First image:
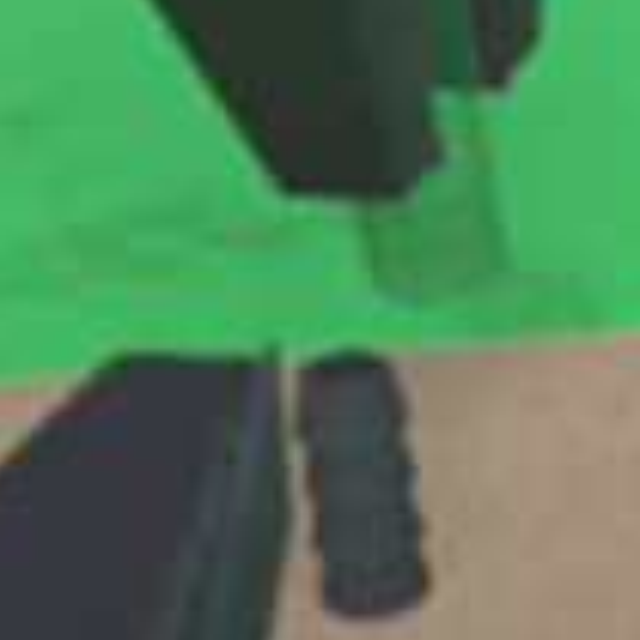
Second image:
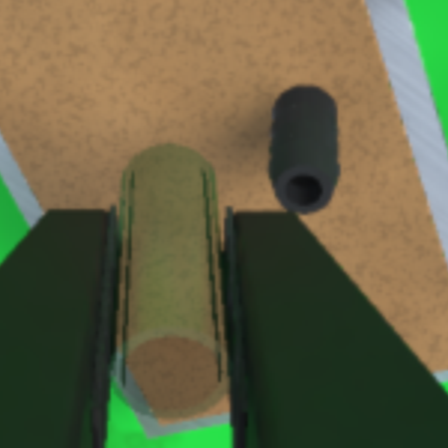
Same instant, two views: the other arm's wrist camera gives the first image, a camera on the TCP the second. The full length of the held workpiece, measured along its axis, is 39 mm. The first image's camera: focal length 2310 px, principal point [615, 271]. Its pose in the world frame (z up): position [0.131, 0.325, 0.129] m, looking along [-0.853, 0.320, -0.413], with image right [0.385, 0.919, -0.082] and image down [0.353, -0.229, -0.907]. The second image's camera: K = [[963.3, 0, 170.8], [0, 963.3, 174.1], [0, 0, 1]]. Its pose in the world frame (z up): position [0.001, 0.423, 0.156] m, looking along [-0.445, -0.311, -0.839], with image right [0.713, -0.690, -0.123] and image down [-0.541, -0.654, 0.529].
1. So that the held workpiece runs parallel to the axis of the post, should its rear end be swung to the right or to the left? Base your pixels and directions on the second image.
Left
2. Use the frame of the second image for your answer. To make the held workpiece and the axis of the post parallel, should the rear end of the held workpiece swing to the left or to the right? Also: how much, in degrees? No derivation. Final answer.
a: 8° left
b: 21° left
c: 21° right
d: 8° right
a
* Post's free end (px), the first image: [343, 369]
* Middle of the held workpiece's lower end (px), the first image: [439, 269]
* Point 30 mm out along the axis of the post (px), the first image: [296, 47]
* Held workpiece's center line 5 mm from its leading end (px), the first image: [430, 224]
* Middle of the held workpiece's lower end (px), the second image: [168, 183]
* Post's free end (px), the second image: [303, 190]
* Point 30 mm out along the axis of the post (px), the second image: [301, 329]
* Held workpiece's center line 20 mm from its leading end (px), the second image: [169, 268]
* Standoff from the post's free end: 1.0 mm
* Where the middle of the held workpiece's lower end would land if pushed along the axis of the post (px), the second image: [169, 180]
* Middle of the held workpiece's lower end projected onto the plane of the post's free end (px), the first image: [440, 278]
